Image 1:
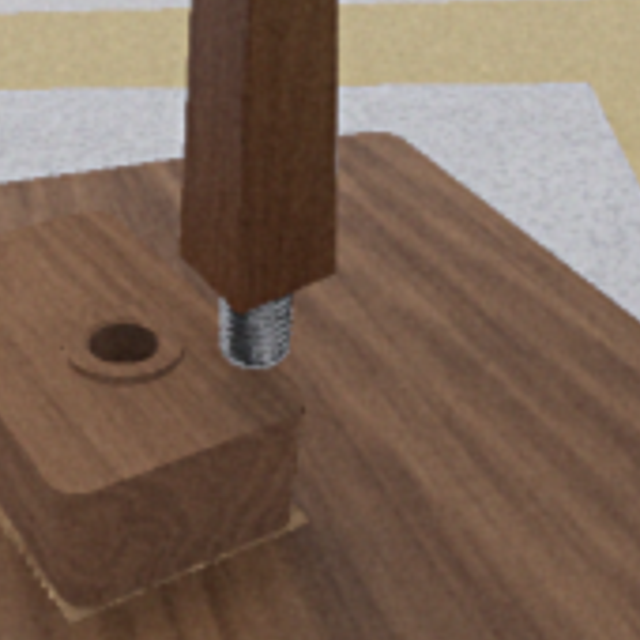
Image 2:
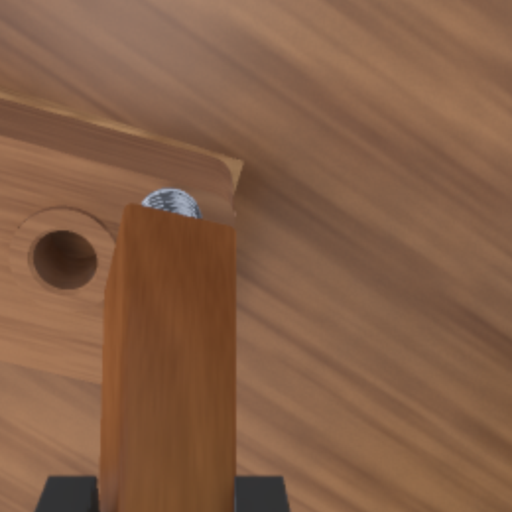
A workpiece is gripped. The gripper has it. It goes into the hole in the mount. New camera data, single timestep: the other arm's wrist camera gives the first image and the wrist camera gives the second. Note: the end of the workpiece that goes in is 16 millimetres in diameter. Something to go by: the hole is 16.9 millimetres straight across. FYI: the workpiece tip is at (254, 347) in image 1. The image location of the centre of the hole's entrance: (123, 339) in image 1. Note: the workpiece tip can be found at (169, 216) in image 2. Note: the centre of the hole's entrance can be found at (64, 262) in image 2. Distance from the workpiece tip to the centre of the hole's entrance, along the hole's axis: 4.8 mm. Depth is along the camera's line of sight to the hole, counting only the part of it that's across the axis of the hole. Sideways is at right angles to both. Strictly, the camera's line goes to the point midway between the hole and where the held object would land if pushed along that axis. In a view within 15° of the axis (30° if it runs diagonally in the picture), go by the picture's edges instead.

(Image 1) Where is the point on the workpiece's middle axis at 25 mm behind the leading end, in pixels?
(256, 257)
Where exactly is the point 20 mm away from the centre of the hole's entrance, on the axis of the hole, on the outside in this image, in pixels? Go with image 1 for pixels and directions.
(121, 265)
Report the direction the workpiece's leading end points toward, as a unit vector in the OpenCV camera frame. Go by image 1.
[0.06, 0.64, 0.77]
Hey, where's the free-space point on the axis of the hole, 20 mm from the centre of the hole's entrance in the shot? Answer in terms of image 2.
(49, 294)
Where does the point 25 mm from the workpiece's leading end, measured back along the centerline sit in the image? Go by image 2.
(168, 266)
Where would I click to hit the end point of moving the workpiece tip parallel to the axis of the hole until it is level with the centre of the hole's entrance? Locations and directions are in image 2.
(170, 210)
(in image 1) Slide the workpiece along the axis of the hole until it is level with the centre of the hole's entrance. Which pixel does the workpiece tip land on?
(253, 364)
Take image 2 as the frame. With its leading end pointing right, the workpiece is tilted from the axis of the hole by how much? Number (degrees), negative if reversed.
-5.0
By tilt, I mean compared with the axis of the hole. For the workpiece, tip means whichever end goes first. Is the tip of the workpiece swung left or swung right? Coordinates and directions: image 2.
It's swung left.
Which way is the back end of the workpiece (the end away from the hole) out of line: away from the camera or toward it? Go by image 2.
Away from the camera
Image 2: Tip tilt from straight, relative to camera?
5.7° toward the camera.
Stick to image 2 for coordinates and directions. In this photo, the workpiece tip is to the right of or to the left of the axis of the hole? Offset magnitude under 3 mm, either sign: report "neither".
right
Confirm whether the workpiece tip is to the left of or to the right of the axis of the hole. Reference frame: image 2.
right
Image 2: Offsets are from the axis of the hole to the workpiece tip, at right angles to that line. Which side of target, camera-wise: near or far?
Near.
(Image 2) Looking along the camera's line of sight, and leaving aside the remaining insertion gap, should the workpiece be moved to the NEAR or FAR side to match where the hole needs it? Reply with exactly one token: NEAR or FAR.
FAR
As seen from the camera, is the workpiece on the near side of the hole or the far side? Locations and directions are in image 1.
near
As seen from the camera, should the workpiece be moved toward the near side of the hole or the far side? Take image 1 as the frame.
far
